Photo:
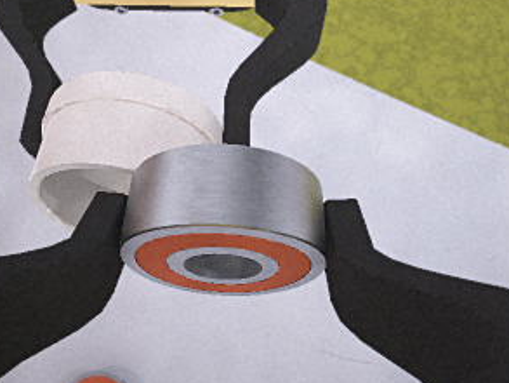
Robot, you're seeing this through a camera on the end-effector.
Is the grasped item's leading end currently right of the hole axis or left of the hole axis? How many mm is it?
22.2 mm right
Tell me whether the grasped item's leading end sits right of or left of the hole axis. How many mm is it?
22.2 mm right
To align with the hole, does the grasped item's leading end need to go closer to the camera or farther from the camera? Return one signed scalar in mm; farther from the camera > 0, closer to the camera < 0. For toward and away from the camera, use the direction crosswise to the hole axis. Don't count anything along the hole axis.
19.0
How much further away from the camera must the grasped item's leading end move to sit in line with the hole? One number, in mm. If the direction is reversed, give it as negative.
19.0
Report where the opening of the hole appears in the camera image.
(118, 213)
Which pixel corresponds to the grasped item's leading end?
(226, 196)
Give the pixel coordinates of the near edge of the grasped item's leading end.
(243, 145)
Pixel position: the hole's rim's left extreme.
(39, 197)
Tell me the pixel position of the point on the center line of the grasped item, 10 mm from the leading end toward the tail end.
(223, 242)
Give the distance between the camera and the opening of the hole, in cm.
11.7 cm
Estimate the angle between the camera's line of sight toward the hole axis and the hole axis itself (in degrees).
66
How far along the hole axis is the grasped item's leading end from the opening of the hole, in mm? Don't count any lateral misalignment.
1.6 mm
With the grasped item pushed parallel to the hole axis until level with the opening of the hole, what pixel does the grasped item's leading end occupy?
(226, 189)
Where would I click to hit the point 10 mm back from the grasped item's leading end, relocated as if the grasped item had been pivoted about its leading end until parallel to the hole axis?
(223, 242)
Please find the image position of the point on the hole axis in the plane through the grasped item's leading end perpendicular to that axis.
(117, 219)
